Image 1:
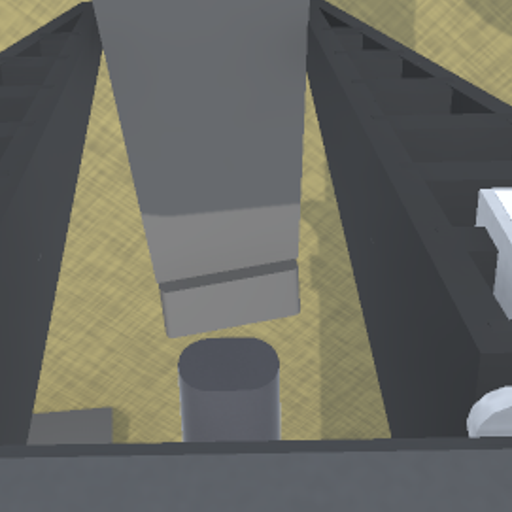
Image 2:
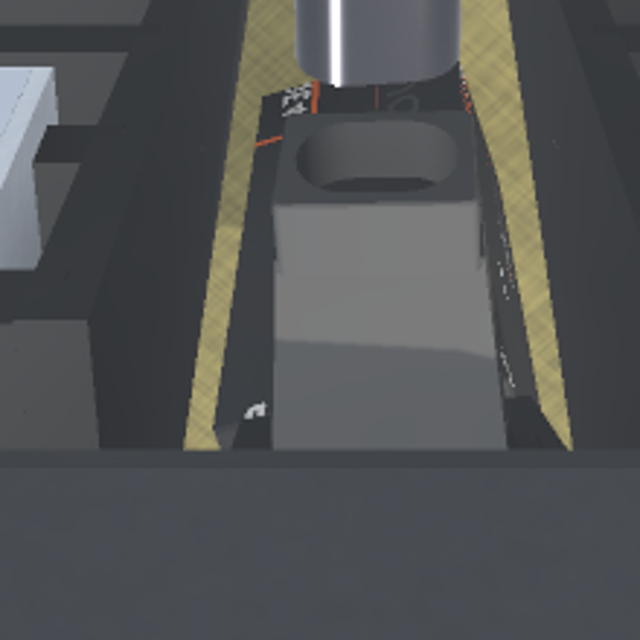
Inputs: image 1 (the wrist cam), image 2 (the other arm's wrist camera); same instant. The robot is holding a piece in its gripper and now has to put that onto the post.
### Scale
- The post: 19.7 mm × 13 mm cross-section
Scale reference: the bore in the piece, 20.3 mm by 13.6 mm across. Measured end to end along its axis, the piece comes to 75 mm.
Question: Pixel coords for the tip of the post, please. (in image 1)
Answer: (228, 363)

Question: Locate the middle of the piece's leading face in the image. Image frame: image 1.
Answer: (226, 293)

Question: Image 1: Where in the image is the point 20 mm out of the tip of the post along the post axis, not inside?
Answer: (225, 278)

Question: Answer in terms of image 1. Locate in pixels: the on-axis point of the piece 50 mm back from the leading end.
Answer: (203, 52)

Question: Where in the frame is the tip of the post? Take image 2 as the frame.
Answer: (378, 52)

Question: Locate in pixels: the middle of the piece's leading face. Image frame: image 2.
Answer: (376, 155)

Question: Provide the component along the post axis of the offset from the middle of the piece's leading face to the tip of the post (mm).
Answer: 15.5 mm

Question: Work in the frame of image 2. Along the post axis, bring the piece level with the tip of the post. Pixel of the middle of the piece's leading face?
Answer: (376, 46)

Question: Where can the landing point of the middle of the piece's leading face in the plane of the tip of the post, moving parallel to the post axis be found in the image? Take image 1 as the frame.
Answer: (228, 357)

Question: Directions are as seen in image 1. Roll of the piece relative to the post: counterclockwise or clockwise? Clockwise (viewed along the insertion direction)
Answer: Counterclockwise

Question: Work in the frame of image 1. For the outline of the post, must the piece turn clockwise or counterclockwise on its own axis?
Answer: Clockwise

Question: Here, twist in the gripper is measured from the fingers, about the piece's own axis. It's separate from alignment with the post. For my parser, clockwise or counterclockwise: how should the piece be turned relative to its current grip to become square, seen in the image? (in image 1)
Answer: clockwise

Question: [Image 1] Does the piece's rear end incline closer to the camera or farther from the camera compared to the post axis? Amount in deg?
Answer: 0°

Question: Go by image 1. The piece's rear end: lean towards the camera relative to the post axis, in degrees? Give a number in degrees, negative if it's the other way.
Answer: 0

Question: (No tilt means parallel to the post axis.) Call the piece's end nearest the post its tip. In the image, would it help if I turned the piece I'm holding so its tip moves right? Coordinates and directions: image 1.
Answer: No

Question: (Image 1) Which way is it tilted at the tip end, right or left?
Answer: right

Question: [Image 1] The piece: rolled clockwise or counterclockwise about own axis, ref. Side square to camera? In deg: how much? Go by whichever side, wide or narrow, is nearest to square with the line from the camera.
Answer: Counterclockwise, 7°

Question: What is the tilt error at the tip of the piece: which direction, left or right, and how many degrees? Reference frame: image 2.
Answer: Left, 3°
